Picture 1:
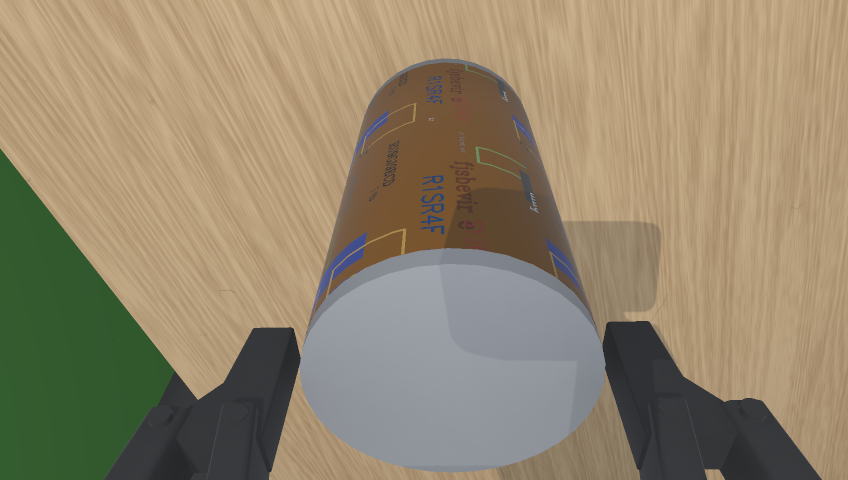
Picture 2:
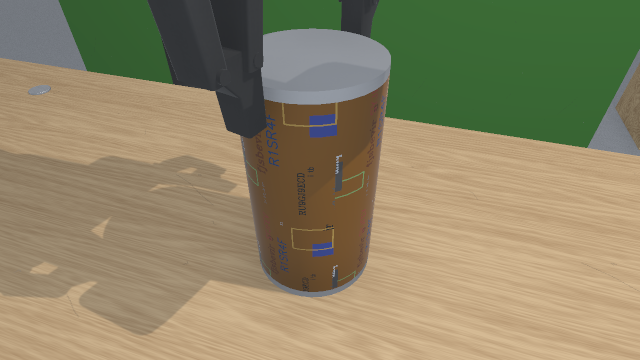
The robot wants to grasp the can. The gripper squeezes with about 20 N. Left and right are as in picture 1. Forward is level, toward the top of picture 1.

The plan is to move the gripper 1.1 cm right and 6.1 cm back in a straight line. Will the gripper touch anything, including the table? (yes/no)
no
